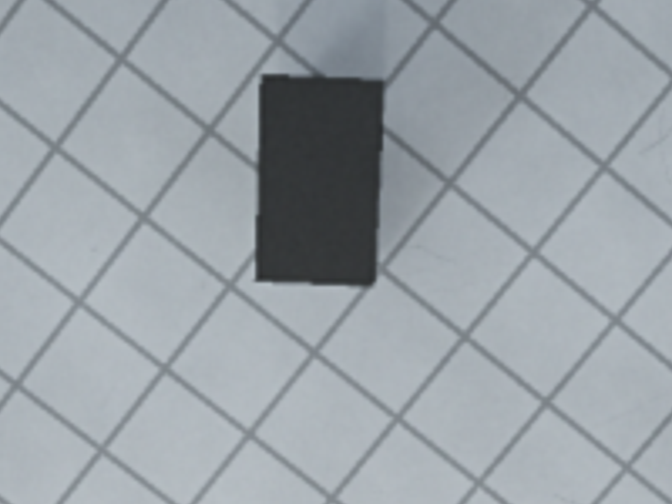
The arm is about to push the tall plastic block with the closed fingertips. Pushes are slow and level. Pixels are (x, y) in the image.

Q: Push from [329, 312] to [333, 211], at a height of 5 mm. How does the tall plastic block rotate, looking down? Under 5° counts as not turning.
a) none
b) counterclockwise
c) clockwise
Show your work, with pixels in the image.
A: In the image, it goes mostly up.
The center of mass is at [327, 181]. Projected to the push's height, it's at [333, 180].
The push's line passes through the center of mass.
Pushing up, through the center of mass, slides it with almost no turn.
Answer: a
